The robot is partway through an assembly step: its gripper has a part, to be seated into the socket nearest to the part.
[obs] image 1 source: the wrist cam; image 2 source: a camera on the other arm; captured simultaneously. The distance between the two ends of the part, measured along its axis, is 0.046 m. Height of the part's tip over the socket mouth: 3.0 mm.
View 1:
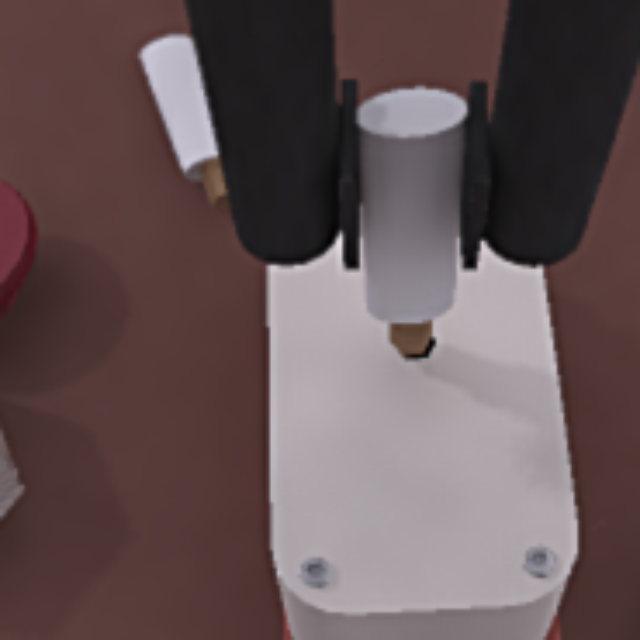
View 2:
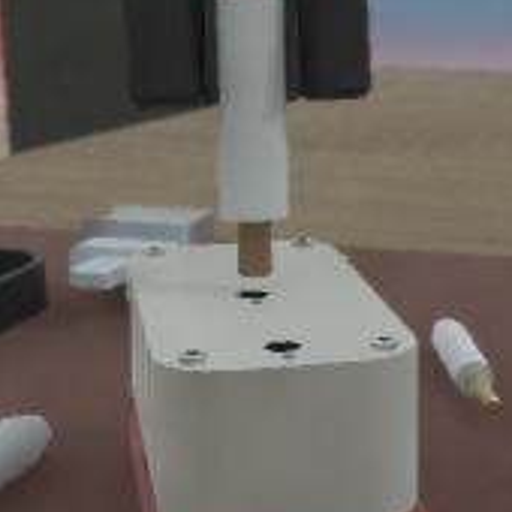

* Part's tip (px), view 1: [410, 339]
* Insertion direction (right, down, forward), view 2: [0.01, 0.97, 0.25]
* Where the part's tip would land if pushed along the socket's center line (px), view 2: [255, 292]
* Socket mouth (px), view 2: [252, 294]
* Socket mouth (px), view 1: [415, 342]
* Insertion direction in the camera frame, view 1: [0.01, 0.39, 0.92]
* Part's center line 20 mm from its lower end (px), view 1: [410, 255]

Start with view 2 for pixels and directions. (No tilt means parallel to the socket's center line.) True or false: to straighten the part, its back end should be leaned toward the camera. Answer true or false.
true

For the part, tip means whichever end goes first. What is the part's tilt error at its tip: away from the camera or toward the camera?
The tip is off by 2° toward the camera.
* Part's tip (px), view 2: [255, 274]
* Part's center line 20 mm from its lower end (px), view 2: [252, 154]
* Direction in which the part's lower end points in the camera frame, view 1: [0.02, 0.36, 0.93]
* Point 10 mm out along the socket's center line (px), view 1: [416, 301]
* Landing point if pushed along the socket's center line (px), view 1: [409, 351]
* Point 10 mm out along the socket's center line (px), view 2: [250, 235]

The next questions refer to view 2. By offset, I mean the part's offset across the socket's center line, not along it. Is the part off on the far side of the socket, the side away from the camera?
Yes

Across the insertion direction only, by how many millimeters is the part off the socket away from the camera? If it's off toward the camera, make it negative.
+1.5 mm

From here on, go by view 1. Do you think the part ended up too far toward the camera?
Yes

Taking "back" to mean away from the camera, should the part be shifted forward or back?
back

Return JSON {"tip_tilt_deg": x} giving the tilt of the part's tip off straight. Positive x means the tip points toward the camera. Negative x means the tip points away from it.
{"tip_tilt_deg": -2}

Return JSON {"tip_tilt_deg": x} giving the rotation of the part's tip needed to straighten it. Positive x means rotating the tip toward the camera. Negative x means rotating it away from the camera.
{"tip_tilt_deg": 2}
